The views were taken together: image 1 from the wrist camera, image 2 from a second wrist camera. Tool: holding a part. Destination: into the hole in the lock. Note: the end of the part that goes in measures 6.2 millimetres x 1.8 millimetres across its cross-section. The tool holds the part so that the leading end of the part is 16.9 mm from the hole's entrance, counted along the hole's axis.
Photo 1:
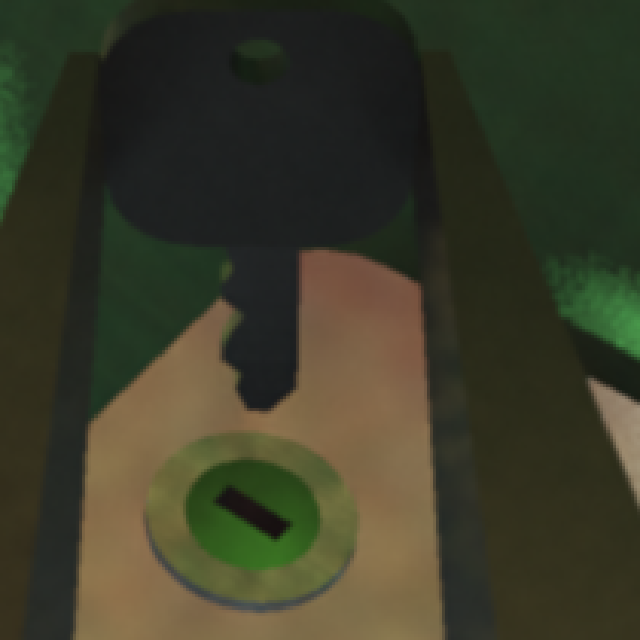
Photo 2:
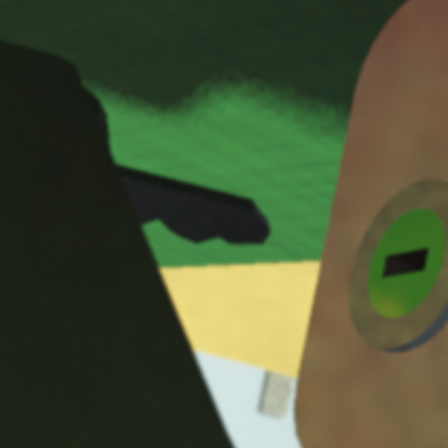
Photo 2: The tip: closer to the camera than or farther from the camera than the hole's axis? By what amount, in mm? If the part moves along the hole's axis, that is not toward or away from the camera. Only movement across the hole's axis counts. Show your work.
Photo 2: tip at [265, 232], hole at [405, 263]
Photo 1: tip at [258, 403], hole at [252, 513]
Let g be the gap along the axis, d the offset away from photo 2's camera, and s the offset downward in photo 2
s ≈ 2.1 mm
In photo 2 it looks 13.6 mm out along the axis: 0.83 g + 0.56 d = 13.6
In photo 1 it looks -1.1 mm across the axis (right is positive): -0.7 d - 0.72 s = -1.1
Solving: g = 16.8 mm, d = -0.6 mm
Answer: 0.6 mm closer
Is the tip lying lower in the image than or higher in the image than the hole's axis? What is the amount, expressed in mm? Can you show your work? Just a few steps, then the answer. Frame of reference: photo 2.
Tip at [265, 232], hole at [405, 263]
Gap along the axis ≈ 16.9 mm
Pushed straight in, it lands at [401, 283]
Its miss has a component of 20.2 px down in the image
Scale that way ≈ 9.48 px/mm
Offset = 20.2 / 9.48 = 2.1 mm
Answer: 2.1 mm lower
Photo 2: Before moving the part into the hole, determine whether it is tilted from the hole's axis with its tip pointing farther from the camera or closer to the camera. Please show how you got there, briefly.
If it were straight, the part would be seen about 62° from end-on
It's seen about 65° from end-on
Its back end leans 65 - 62 = 3° farther from the camera, so its tip points closer to the camera
Answer: Closer
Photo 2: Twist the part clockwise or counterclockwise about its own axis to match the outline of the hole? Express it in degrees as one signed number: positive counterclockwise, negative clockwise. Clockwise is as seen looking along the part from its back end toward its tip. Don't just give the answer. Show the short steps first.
Across its tip, its midline runs from [261, 238] to [269, 226]
Matched to the hole, that would run from [261, 234] to [269, 231]
So it's rolled about 34° counterclockwise
Answer: -34
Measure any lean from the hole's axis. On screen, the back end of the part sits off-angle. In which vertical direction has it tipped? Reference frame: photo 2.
Down
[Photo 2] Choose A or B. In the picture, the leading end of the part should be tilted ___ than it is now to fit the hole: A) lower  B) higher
A
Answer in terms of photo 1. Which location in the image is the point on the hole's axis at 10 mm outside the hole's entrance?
[265, 441]
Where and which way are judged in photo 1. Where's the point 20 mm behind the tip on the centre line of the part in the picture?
[258, 230]
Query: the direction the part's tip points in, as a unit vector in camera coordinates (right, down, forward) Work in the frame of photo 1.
[0.03, 0.72, 0.70]
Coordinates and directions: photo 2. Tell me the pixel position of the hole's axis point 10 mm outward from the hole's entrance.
[326, 233]
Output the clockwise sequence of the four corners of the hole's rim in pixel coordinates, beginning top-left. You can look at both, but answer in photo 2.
[386, 255], [429, 247], [425, 270], [382, 278]
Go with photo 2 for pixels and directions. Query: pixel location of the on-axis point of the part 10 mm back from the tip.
[176, 209]
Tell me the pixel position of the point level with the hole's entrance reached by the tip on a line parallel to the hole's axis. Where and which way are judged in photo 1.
[237, 528]
